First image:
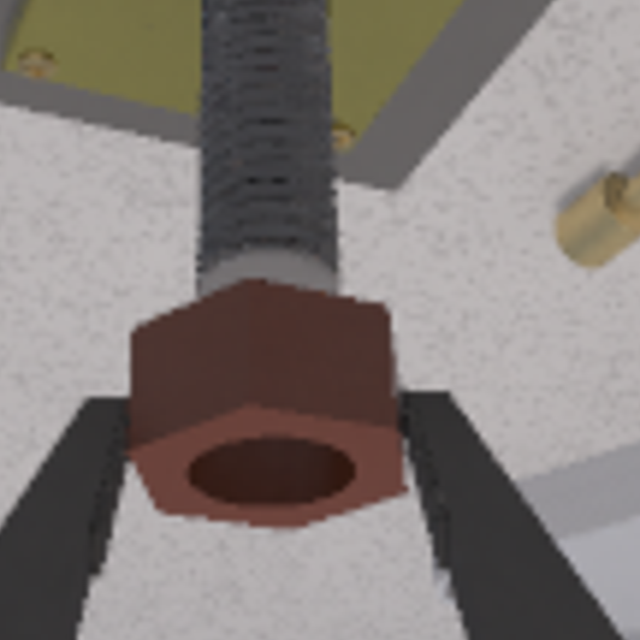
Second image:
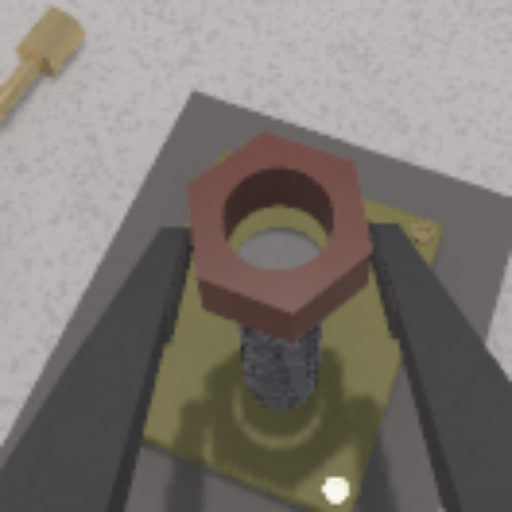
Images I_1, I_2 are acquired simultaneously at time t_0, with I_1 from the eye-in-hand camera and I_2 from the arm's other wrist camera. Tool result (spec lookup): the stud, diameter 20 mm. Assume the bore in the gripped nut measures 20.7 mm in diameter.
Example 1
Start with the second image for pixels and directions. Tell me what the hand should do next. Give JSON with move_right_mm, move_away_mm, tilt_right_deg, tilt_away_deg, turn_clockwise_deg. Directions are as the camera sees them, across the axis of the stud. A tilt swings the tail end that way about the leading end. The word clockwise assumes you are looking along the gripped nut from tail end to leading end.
{"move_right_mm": 0.0, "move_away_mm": 0.3, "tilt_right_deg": 0, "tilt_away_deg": 0, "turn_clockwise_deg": 0}
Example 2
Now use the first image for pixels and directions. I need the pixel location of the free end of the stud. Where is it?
[268, 294]
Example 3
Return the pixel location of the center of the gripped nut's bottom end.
[269, 349]
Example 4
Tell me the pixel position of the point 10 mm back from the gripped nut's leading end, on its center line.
[271, 420]
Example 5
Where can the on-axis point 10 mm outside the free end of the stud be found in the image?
[269, 361]
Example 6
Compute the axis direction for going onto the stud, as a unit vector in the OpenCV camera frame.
[-0.03, -0.79, 0.61]
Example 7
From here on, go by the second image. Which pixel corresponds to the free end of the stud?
[279, 268]
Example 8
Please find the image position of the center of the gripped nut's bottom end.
[279, 253]
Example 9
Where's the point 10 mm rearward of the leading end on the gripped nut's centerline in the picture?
[278, 233]
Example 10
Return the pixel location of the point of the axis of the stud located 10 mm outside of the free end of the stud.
[279, 249]
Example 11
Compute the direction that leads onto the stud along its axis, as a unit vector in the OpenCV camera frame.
[-0.02, 0.57, 0.82]
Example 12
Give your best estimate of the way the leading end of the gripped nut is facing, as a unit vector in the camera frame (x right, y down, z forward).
[-0.01, 0.57, 0.82]
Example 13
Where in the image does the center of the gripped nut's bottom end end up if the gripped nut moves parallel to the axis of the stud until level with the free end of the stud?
[279, 269]
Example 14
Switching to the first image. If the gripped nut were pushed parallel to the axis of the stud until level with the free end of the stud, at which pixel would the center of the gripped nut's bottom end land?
[269, 293]
